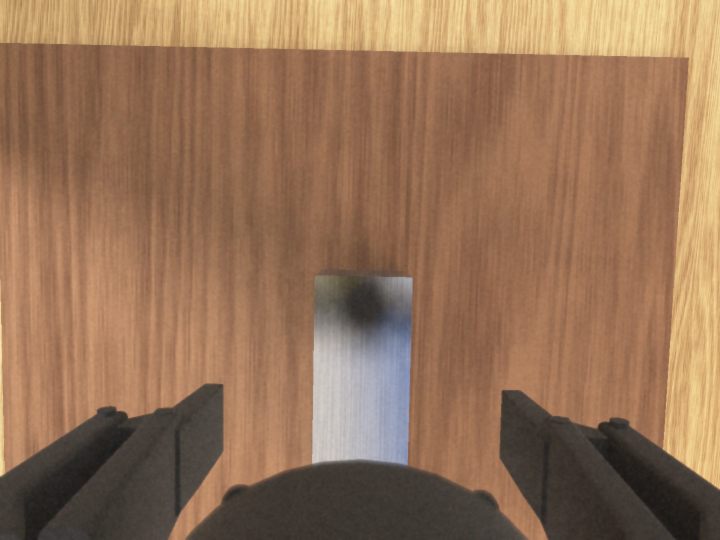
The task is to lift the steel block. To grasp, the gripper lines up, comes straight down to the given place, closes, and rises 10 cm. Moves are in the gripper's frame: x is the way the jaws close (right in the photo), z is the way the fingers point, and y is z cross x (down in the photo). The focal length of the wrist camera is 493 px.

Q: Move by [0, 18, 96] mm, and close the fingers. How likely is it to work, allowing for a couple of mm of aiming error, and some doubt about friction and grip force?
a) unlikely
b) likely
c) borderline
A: c

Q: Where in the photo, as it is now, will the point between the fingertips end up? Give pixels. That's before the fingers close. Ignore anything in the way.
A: [362, 386]
